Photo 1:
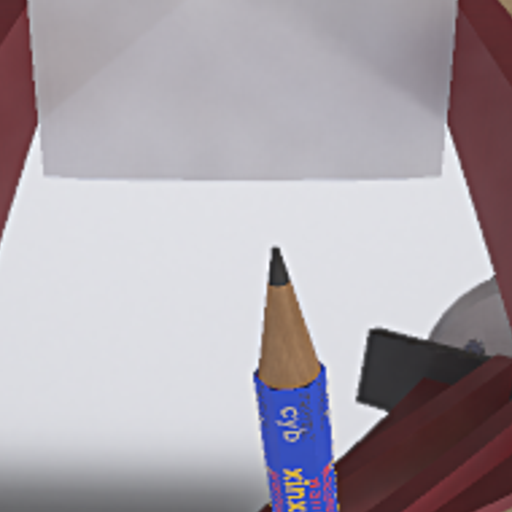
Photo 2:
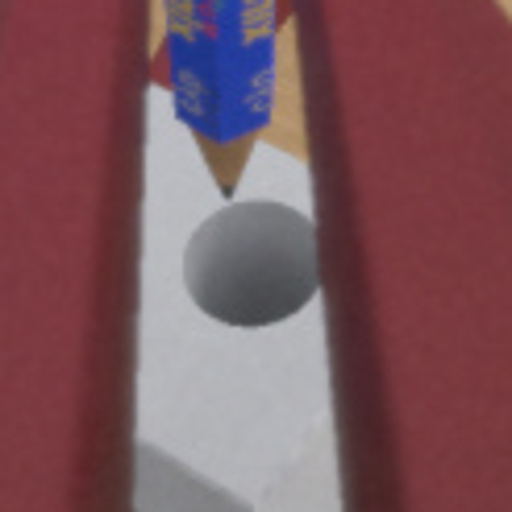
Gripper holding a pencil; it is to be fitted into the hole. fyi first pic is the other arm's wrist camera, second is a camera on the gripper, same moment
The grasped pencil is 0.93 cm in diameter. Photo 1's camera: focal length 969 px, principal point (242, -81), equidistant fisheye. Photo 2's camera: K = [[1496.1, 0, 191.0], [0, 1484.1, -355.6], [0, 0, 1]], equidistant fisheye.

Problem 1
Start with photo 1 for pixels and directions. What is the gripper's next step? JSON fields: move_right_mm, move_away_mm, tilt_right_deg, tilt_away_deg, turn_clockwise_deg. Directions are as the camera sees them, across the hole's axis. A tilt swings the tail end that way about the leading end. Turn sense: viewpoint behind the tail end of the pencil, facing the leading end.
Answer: {"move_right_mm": -0.1, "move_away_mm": -0.5, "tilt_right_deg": -6, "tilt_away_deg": 4, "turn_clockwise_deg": 0}
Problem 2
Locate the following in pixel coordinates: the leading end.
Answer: (275, 248)
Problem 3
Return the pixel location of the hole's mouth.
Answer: (276, 122)
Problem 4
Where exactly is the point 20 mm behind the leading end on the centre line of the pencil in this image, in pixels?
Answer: (289, 376)
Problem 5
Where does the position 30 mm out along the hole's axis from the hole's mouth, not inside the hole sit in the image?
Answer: (272, 329)
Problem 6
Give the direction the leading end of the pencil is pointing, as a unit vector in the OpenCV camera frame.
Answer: [-0.11, -0.97, -0.20]
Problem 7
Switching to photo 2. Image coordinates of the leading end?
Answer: (227, 195)
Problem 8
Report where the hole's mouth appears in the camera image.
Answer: (253, 262)
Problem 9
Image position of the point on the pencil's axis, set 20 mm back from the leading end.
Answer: (224, 91)
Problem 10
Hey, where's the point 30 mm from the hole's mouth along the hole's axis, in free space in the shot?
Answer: (208, 129)
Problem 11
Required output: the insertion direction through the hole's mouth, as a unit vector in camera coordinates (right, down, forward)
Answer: [0.17, 0.73, 0.66]
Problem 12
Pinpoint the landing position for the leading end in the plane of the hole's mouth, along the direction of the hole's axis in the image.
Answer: (252, 266)
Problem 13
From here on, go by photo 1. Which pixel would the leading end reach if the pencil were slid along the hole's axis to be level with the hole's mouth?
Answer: (277, 121)
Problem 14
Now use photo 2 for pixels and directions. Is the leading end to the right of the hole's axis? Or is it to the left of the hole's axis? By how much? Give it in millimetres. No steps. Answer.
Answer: 0.3 mm left
